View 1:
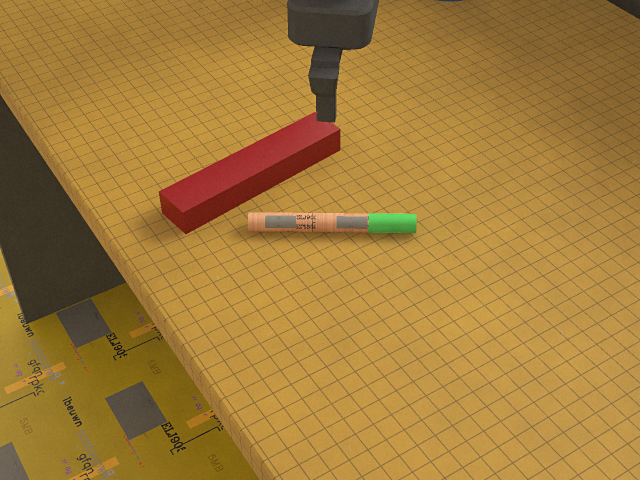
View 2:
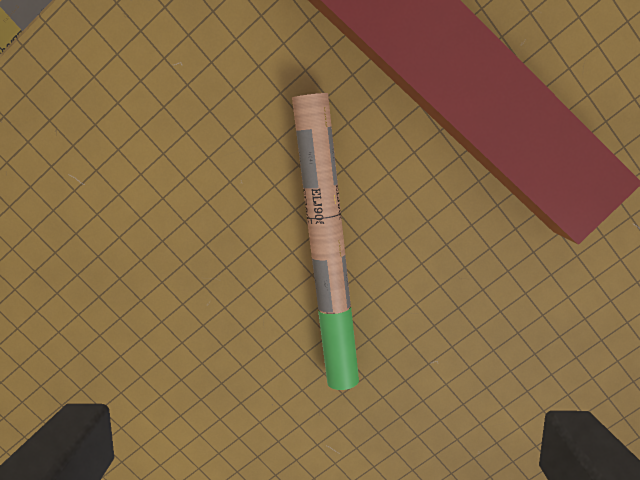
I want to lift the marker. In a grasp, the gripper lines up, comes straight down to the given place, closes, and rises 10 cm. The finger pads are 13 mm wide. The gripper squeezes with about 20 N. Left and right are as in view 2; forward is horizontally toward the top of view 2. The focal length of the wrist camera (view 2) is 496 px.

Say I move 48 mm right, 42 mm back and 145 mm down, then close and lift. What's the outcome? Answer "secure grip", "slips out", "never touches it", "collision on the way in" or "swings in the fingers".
collision on the way in

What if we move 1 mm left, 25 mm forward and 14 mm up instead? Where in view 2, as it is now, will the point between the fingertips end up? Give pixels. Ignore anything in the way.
[318, 353]

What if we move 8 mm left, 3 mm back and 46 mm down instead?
[298, 346]

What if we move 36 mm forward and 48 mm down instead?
[327, 212]

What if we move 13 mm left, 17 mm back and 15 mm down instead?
[271, 460]
